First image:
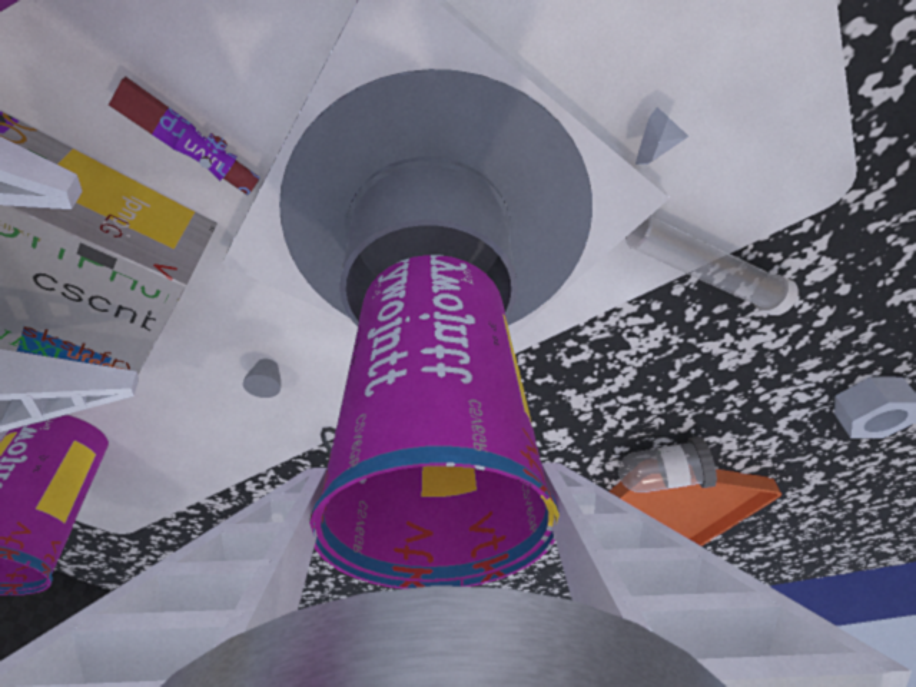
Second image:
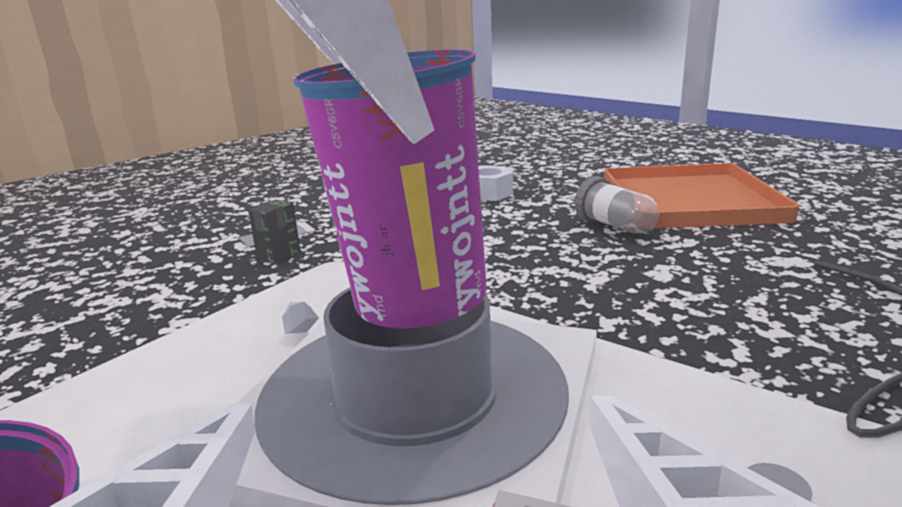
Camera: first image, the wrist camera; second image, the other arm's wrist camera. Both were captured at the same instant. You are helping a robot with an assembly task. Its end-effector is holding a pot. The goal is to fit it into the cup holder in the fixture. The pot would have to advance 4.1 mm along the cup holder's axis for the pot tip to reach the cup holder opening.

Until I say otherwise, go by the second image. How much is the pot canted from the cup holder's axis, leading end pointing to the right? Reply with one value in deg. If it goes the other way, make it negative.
4

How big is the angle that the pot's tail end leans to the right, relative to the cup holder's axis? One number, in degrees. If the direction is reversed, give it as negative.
-4

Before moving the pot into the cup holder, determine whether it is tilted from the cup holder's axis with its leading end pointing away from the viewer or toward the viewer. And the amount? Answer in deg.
Away, 1°

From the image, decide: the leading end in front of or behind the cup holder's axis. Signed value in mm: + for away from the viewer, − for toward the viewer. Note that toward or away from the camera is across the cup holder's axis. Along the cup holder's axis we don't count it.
3

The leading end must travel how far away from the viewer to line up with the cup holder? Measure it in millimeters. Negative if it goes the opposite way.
-3
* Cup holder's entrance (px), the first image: (429, 295)
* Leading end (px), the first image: (433, 315)
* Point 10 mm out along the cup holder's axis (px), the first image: (429, 313)
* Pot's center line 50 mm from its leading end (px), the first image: (434, 417)
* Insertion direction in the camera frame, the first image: [-0.04, -0.72, 0.69]
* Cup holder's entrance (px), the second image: (407, 306)
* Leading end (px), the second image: (420, 293)
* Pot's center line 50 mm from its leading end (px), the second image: (401, 172)
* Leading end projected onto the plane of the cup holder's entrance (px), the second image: (421, 302)
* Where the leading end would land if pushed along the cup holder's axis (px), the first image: (433, 307)

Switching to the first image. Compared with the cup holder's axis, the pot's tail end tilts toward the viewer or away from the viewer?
Toward

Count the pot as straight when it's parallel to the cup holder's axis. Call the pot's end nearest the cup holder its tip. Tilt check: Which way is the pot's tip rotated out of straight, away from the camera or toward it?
The tip is rotated 4° away from the camera.
